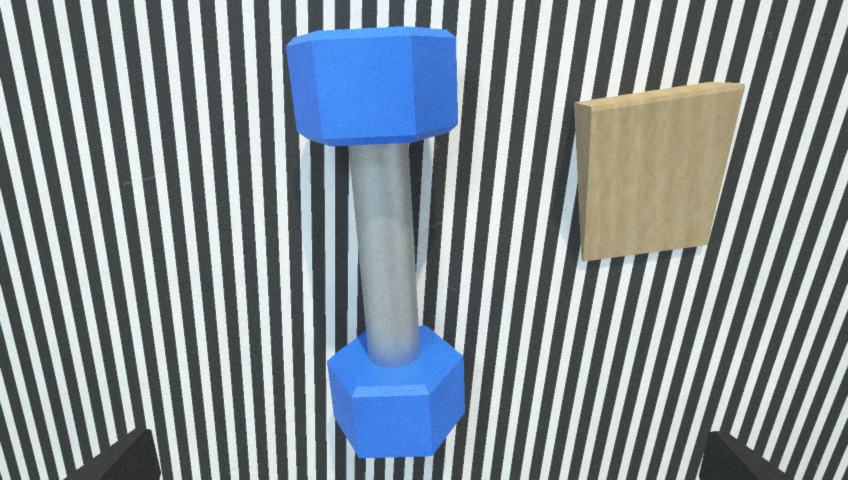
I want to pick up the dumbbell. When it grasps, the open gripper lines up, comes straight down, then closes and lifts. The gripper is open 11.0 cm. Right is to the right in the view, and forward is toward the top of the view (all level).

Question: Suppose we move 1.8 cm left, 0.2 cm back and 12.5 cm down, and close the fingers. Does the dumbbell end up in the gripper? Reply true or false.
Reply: true
